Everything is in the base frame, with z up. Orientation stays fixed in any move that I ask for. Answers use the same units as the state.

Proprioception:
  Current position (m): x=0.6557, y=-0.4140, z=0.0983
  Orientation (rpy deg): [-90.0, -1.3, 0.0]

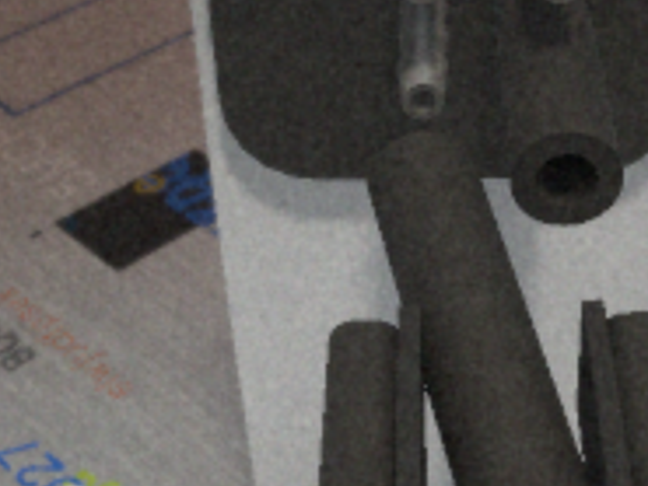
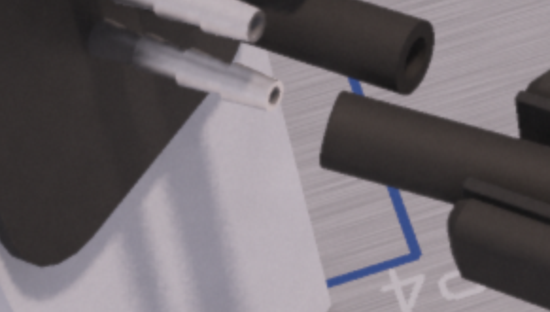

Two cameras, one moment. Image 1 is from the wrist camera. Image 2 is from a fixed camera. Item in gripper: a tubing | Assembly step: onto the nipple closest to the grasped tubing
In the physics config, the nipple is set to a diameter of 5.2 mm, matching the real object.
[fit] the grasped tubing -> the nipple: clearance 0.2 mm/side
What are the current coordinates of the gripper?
x=0.6557, y=-0.4140, z=0.0983
